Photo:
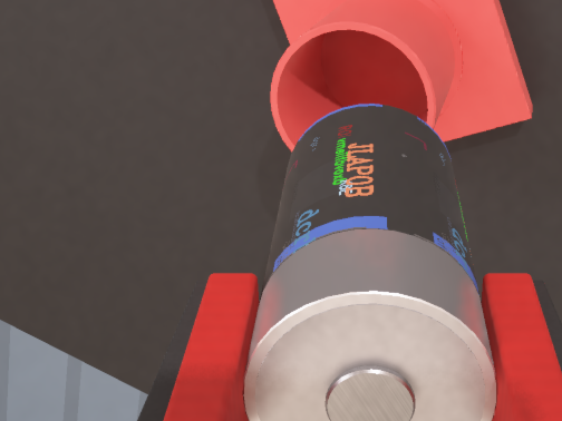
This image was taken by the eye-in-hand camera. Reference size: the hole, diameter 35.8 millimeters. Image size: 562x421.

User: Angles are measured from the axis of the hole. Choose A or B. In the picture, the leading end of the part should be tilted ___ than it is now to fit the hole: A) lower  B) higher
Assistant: A

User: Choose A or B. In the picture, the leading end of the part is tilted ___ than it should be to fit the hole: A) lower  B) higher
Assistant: B

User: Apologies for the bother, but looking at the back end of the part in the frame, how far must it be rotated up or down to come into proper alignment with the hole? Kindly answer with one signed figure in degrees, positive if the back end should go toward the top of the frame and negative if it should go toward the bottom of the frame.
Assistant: +4.2°

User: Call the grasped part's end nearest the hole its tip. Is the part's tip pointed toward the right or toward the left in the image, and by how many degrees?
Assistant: Toward the left, 11.8°

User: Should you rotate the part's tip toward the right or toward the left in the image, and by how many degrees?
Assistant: Toward the right, 11.8°

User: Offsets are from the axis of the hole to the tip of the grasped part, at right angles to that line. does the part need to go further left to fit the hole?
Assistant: yes

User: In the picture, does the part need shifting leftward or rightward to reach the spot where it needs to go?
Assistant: It needs shifting leftward.

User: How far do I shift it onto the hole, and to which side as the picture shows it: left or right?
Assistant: 10.5 mm to the left

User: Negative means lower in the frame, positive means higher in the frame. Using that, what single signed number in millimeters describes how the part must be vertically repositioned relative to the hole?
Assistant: +5.7 mm

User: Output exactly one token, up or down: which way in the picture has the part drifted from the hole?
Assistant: down
